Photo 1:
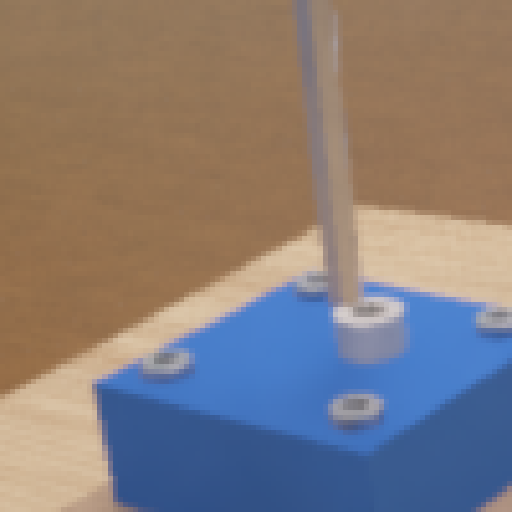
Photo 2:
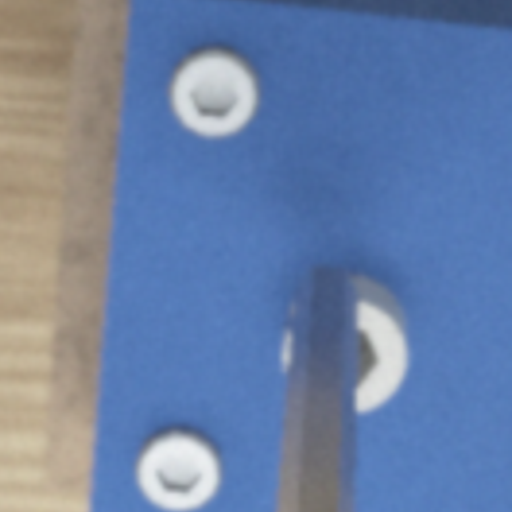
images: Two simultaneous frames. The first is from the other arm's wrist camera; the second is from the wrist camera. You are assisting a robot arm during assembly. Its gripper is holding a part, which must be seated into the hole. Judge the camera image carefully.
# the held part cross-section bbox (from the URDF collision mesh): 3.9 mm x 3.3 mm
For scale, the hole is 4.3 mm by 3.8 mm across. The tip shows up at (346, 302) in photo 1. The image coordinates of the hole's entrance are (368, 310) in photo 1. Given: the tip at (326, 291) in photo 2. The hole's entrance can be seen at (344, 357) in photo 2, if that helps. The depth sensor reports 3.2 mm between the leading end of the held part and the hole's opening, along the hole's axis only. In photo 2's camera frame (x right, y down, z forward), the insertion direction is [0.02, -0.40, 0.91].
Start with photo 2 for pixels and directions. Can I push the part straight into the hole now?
Not yet. Shift the part 1.2 mm right and 5.4 mm away from the camera. Then slide it straight in.
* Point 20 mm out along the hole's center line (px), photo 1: (349, 123)
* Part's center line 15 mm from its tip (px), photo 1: (330, 158)
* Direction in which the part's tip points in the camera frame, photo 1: [0.06, 0.89, 0.45]
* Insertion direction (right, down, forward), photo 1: [0.06, 0.89, 0.45]
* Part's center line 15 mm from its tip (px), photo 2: (321, 393)
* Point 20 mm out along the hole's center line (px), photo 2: (340, 499)
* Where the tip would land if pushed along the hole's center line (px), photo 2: (327, 272)
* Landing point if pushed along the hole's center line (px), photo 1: (349, 331)
